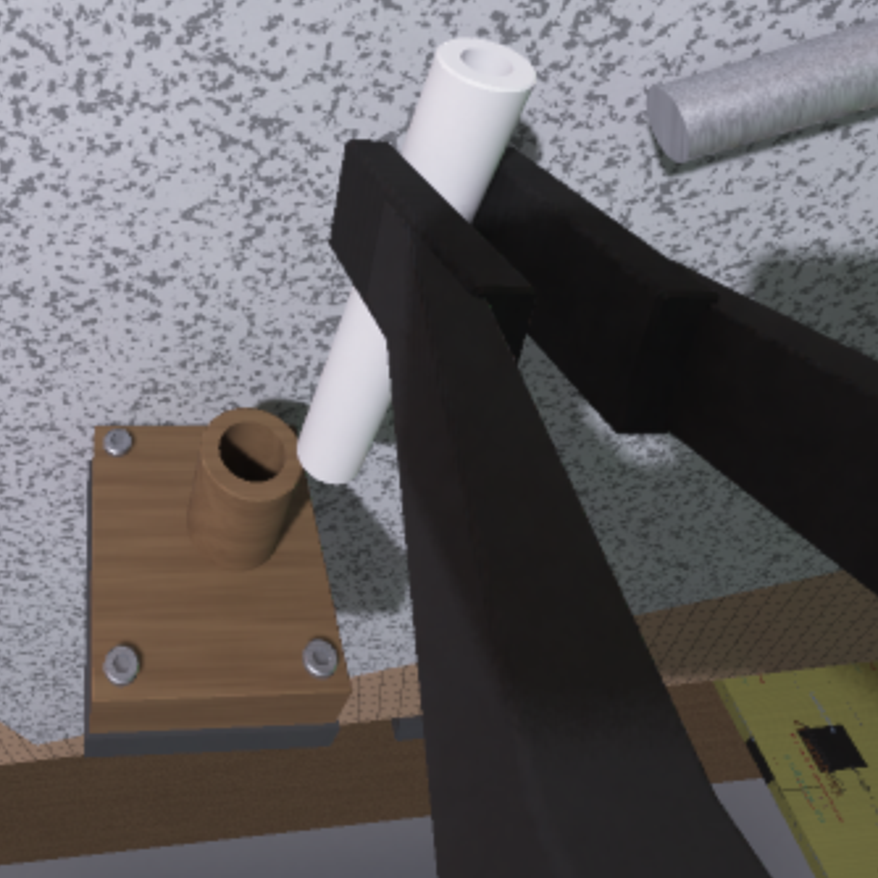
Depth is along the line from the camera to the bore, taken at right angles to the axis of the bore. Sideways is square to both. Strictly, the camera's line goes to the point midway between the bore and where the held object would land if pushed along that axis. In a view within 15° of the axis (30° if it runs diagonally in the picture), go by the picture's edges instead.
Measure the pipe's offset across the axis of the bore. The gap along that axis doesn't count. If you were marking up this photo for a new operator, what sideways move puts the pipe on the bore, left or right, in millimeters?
Left, 14.2 mm
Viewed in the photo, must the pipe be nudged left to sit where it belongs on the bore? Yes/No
Yes
